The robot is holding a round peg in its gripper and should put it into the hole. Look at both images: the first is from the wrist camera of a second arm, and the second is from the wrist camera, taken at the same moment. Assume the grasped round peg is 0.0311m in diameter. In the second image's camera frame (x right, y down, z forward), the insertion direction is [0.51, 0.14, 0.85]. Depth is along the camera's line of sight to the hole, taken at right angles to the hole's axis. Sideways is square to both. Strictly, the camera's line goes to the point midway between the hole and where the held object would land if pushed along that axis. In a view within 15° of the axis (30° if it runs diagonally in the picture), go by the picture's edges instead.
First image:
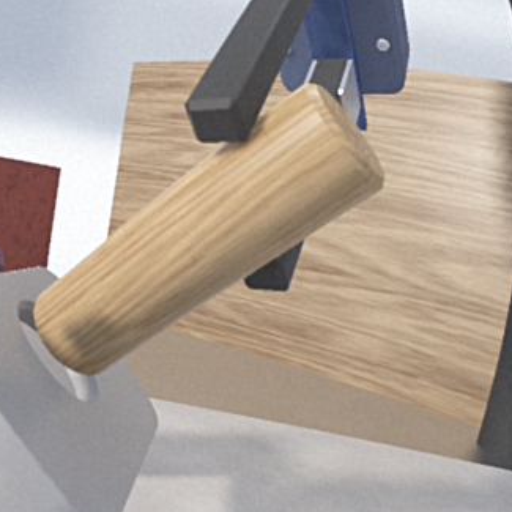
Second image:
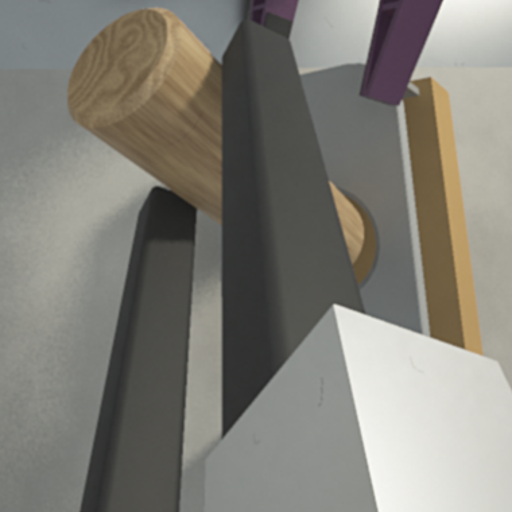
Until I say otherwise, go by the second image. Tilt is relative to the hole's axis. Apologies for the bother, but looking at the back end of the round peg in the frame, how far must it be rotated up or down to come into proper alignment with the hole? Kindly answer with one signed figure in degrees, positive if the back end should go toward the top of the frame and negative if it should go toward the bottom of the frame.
-22°
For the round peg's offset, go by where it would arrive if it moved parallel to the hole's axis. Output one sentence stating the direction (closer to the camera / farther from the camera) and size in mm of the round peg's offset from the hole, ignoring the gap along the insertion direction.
The round peg is 2 mm closer to the camera.
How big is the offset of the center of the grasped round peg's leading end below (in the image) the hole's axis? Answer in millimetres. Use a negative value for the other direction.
-1
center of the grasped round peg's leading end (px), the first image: (70, 334)
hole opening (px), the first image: (59, 350)
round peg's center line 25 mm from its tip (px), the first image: (124, 293)
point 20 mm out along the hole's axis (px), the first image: (109, 313)
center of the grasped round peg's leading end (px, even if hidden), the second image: (322, 240)
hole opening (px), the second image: (324, 242)
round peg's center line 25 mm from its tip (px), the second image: (289, 211)
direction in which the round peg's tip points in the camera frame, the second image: [0.50, 0.50, 0.71]
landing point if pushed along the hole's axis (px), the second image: (330, 240)
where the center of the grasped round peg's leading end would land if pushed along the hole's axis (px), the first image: (55, 345)
